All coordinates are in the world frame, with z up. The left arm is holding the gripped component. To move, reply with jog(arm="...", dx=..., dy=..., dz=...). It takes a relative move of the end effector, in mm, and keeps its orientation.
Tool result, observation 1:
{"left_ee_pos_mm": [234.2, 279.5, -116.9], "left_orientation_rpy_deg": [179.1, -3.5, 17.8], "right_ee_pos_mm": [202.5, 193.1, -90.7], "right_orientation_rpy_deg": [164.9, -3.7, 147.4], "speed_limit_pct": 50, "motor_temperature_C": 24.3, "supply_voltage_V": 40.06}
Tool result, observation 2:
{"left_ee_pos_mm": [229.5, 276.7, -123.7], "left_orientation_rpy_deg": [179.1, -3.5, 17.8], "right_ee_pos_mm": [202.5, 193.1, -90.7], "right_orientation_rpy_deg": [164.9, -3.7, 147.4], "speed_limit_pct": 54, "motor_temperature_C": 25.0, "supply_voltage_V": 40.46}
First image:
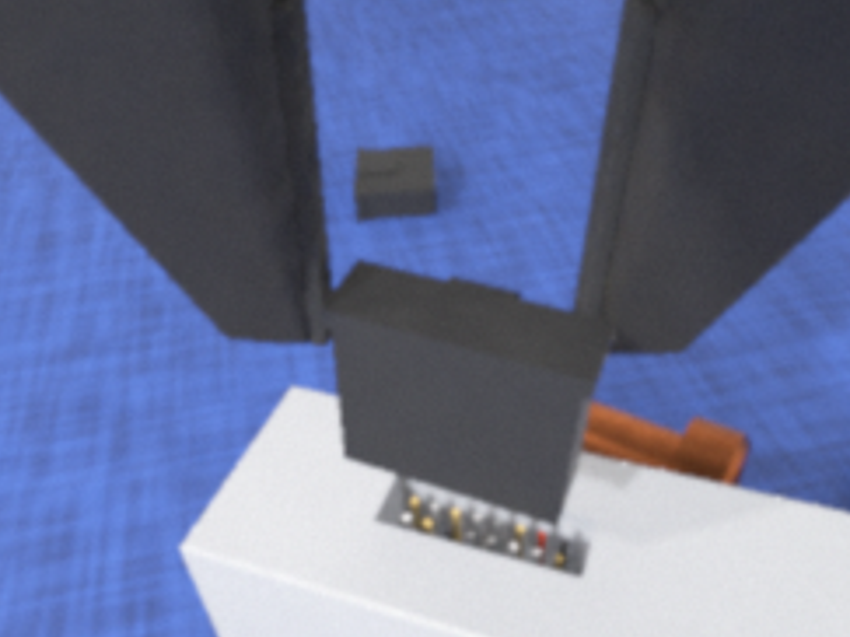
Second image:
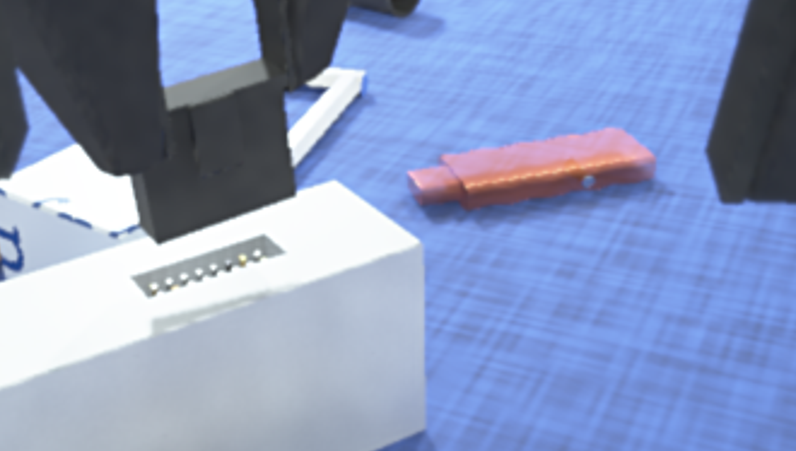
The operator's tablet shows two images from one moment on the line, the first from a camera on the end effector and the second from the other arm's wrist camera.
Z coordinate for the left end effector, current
-123.7

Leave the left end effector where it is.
jog(arm="left", dx=0.0, dy=0.0, dz=0.0)
